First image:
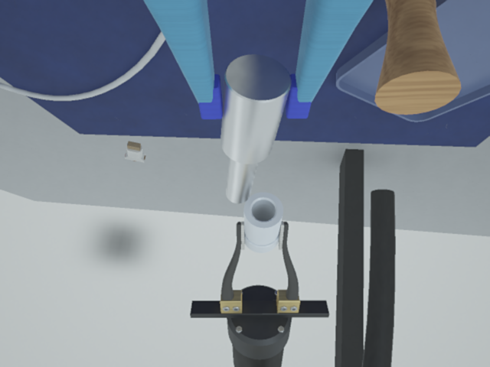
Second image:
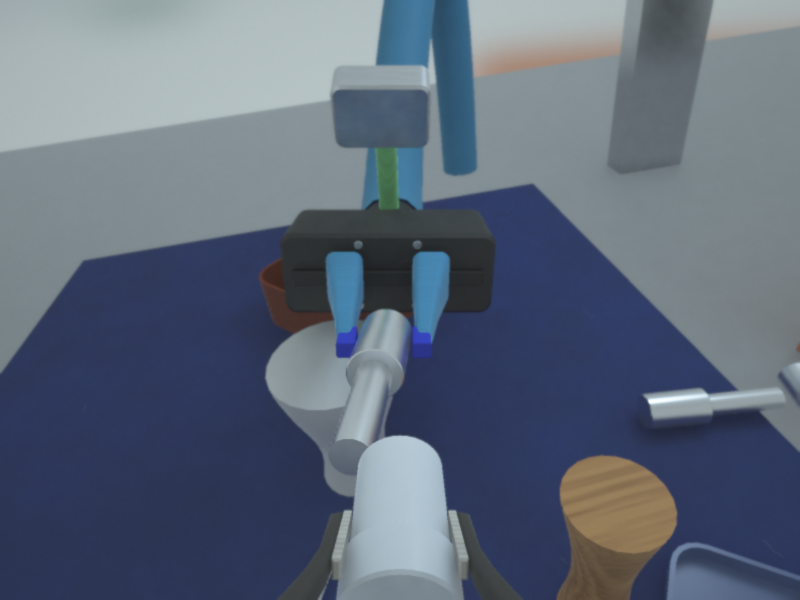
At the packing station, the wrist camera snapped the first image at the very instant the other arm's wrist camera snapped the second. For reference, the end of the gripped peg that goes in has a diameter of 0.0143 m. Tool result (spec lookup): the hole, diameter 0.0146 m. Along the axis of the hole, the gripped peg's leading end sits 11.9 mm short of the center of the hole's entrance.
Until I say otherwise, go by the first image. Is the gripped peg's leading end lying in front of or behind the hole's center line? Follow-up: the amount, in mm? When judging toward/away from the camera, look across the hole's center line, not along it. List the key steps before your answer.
The first image: tip at [238, 192], hole at [263, 209]
The second image: tip at [350, 457], hole at [399, 470]
Let g be the gap along the axis, d the offset away from the first image's camera, and s the offset to the right in the first image
s ≈ -15.4 mm
In the first image it looks 8.2 mm out along the axis: 0.42 g + 0.9 d + 0.08 s = 8.2
In the second image it looks 3.7 mm out along the axis: 0.66 g - 0.75 d + 0.02 s = 3.7
Solving: g = 11.8 mm, d = 5.0 mm
So: behind, 5.0 mm
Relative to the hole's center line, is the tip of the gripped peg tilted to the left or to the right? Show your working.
Tip at [238, 192]
50 mm back along its center line: [247, 140]
If it were straight, that would be at [235, 139]
The difference has a component of 12.0 px to the right
At about 2.25 px/mm, that's 12.0 / 2.25 = 5.3 mm
Its tail end leans asin(5.3 / 50) = 6° that way, so its tip points to the left
So: left
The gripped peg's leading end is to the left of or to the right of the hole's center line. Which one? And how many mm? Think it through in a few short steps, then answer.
Tip at [238, 192], hole at [263, 209]
Gap along the axis ≈ 11.9 mm
Pushed straight in, it lands at [238, 201]
Its miss has a component of 25.3 px to the left
Scale that way ≈ 1.65 px/mm
Offset = 25.3 / 1.65 = 15.3 mm
So: left, 15.3 mm
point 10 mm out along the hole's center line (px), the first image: [264, 202]
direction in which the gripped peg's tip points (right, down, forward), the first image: [-0.10, 0.49, 0.87]
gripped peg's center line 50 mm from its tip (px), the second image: [375, 373]
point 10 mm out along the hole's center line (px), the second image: [399, 447]
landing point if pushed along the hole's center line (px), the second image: [347, 485]
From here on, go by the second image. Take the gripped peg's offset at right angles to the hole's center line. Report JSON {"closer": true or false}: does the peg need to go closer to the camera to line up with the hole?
{"closer": true}
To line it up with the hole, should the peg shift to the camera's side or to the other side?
the camera's side
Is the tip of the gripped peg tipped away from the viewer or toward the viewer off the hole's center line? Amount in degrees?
away, 1°
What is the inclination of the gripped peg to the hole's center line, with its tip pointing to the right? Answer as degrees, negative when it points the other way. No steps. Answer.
-6
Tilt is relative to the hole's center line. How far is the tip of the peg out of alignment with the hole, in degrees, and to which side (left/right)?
6 degrees, left
